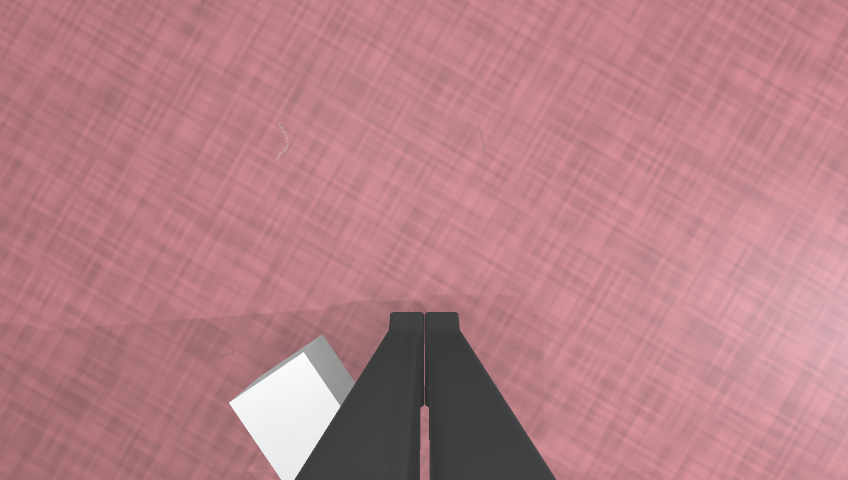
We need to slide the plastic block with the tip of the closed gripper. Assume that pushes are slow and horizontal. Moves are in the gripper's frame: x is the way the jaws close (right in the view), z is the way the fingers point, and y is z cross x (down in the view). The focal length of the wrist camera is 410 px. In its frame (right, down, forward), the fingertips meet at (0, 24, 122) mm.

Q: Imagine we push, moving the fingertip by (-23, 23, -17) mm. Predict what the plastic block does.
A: It slides, and turns clockwise by about 60° (seen from above).

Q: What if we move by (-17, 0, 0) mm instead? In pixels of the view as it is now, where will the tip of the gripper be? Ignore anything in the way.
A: (368, 321)

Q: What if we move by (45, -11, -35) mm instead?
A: (637, 409)

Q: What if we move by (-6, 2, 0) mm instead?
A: (403, 326)
